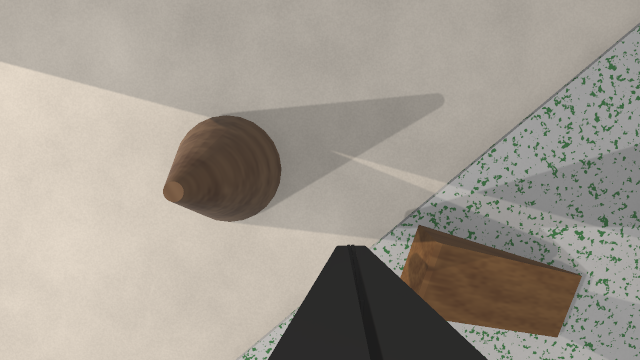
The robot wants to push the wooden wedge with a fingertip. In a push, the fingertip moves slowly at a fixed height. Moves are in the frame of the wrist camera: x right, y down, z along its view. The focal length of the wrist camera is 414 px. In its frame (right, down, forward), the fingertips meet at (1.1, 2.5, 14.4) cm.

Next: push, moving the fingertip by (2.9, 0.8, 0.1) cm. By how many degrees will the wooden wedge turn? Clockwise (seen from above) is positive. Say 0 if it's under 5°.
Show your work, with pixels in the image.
The push goes from (350, 250) to (432, 272).
In the image, it goes mostly right.
The center of mass is at (474, 281). Projected to the push's height, it's at (484, 291).
The push's line passes through the center of mass.
Pushing right, through the center of mass, slides it with almost no turn.
Answer: 0

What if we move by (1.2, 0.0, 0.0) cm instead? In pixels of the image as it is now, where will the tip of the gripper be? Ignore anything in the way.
(386, 250)

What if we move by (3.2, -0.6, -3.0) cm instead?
(476, 245)

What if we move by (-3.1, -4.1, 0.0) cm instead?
(259, 131)

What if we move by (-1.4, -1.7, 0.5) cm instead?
(311, 202)

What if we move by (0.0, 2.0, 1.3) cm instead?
(348, 297)
